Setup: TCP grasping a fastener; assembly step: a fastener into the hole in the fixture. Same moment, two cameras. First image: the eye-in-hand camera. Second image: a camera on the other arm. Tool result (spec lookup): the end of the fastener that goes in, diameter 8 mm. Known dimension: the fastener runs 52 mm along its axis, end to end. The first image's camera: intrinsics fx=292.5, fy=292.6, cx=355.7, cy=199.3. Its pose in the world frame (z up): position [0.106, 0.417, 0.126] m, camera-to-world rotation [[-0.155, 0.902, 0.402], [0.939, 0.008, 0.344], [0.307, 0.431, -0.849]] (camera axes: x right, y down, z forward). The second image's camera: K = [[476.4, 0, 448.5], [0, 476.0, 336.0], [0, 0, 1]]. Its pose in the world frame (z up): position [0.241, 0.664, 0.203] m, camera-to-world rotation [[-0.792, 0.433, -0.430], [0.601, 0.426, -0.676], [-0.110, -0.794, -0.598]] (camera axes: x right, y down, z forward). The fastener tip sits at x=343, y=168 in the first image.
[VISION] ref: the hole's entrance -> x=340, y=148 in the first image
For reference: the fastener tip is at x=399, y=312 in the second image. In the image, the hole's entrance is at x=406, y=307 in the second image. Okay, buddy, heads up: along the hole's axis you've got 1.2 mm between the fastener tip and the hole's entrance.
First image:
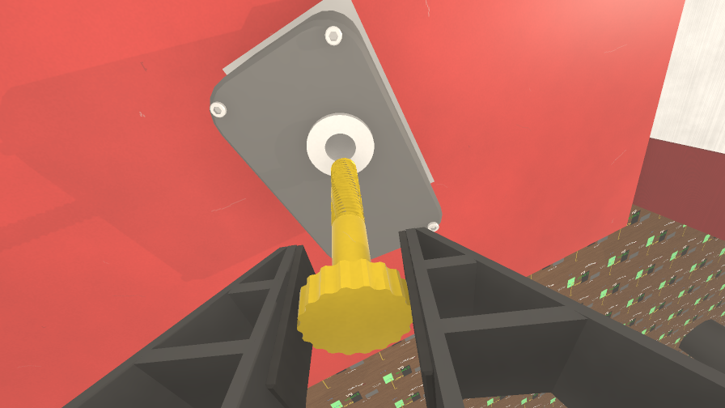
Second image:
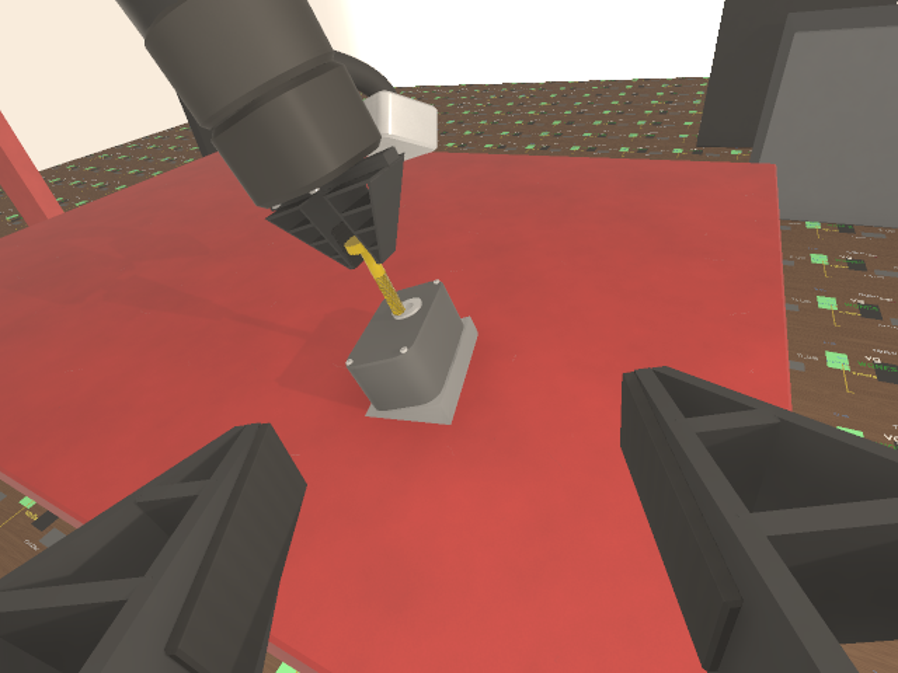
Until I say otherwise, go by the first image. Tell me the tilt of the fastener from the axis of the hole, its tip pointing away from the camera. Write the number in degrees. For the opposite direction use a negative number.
1
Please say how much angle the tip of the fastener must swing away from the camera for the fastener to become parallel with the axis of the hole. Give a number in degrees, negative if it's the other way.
-1
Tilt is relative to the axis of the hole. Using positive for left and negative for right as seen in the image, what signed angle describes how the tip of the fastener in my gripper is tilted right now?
2°
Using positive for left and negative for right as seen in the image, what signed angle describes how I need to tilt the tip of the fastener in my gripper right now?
-2°
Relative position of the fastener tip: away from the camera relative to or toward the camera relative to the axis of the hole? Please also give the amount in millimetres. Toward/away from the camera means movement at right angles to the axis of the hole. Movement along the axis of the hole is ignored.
Away, 6.4 mm
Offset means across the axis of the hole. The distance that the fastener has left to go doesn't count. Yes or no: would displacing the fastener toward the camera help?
Yes
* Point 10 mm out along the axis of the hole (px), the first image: x=340, y=164
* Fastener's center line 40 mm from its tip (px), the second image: x=369, y=255
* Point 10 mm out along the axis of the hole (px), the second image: x=399, y=294
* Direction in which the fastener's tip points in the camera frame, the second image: [0.37, 0.77, 0.51]
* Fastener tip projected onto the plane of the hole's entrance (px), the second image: x=400, y=313
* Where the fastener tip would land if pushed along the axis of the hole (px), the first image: x=343, y=167
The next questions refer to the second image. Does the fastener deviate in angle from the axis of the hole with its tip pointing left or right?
Left
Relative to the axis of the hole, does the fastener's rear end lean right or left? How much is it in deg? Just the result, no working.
Right, 2°
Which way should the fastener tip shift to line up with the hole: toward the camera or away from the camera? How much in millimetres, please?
Away, 3.8 mm
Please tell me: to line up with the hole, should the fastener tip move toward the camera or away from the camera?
Away
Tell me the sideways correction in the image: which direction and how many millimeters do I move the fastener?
Right, 5.2 mm
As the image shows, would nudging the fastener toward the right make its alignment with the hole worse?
No
